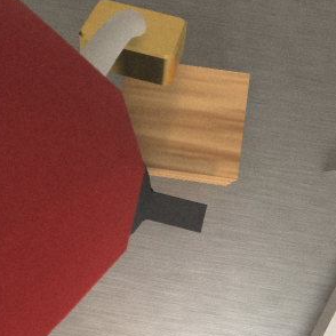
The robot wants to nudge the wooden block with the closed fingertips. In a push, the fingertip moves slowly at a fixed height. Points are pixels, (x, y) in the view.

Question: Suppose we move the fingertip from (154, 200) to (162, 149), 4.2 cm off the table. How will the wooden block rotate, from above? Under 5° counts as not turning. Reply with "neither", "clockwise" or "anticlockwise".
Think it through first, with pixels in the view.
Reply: In the view, it goes mostly up.
The center of mass is at (181, 128).
The push's line passes left of the center of mass.
Pushing up, left of the center of mass, turns it clockwise.
Answer: clockwise
